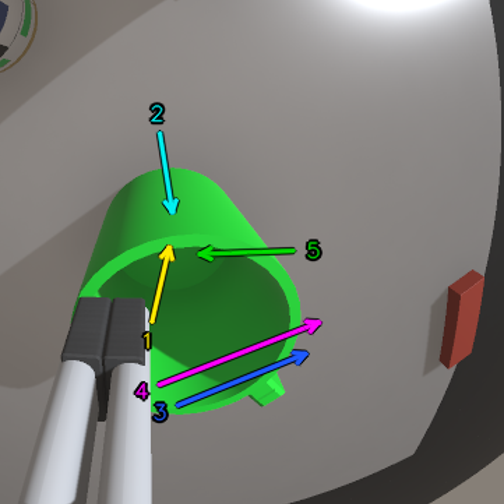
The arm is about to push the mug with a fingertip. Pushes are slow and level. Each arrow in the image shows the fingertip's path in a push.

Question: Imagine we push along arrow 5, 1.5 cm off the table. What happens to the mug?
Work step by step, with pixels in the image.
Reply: The push goes from [293, 250] to [200, 254].
In the image, it goes mostly left.
The center of mass is at [185, 277]. Projected to the push's height, it's at [180, 254].
The push's line passes through the center of mass.
Pushing left, through the center of mass, slides it with almost no turn.
Answer: It slides along with almost no turn.
